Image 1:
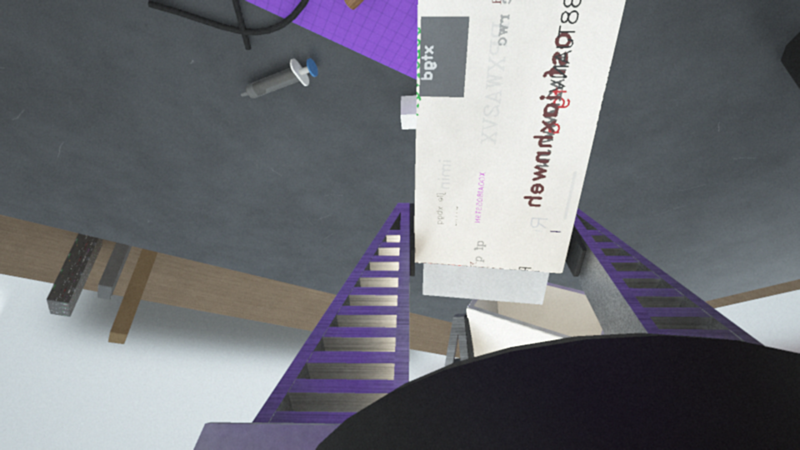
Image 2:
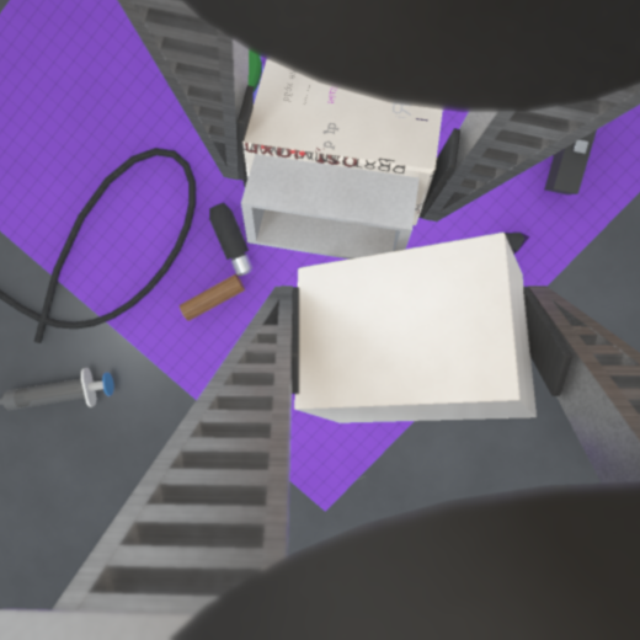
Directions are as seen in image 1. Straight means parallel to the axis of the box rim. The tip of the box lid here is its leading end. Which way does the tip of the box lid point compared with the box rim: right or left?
Left

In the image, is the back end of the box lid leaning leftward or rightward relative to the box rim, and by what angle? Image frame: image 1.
Rightward, 8°

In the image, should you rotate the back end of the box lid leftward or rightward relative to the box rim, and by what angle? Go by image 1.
Leftward, 8°

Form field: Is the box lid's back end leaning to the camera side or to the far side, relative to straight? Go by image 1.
The back end leans 8° to the far side.

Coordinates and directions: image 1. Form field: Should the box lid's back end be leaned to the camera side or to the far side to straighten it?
The back end should be leaned 8° to the camera side.

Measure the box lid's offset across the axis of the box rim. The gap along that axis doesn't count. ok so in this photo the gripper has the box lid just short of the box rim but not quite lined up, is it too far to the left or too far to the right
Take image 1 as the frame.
too far to the right

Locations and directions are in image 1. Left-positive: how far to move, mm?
18.3 mm

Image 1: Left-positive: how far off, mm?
-18.3 mm
